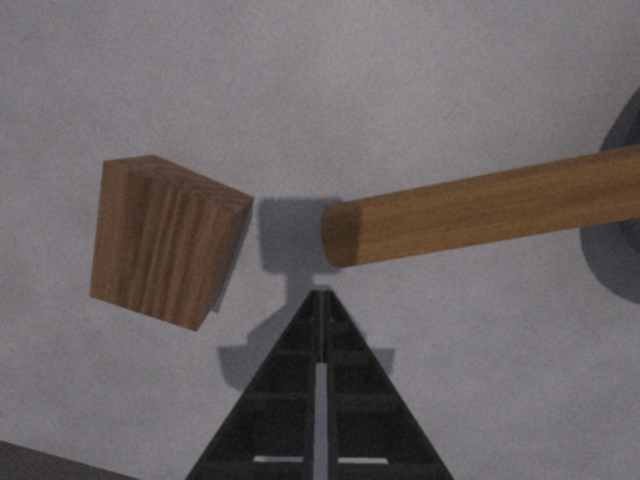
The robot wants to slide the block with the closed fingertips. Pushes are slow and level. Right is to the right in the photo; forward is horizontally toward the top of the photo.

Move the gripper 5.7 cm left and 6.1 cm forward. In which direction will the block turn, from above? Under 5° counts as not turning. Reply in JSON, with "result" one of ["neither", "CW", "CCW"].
{"result": "CCW"}

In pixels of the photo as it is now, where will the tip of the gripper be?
[176, 170]

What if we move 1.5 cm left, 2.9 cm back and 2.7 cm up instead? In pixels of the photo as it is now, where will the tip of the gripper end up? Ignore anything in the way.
[287, 394]

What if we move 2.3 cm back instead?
[321, 337]

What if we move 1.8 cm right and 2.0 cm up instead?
[366, 331]

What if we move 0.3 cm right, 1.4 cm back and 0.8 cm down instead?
[326, 315]
